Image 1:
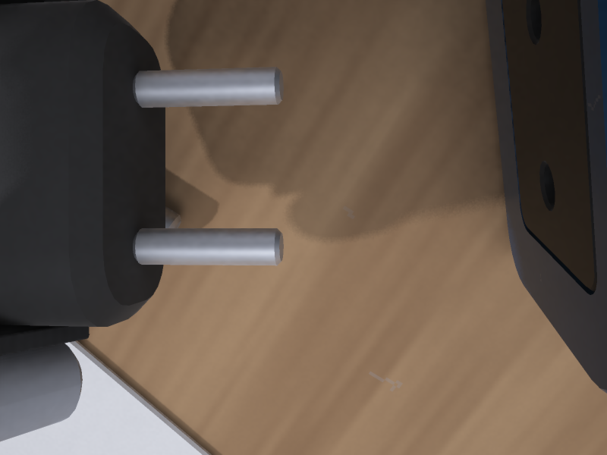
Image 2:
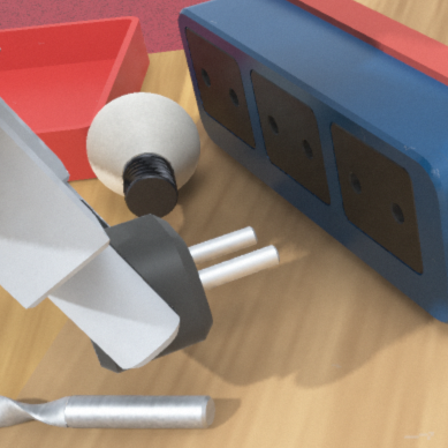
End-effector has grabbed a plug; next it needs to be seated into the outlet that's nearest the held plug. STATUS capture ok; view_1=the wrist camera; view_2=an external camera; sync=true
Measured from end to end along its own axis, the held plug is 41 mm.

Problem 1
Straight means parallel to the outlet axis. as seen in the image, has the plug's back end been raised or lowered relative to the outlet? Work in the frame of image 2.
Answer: it's been raised.
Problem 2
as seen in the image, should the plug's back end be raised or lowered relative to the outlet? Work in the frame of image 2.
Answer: it should be lowered.
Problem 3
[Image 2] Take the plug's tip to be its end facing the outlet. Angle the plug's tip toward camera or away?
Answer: away
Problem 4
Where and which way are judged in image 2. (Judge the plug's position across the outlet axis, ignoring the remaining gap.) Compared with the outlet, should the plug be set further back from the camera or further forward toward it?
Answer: Further back
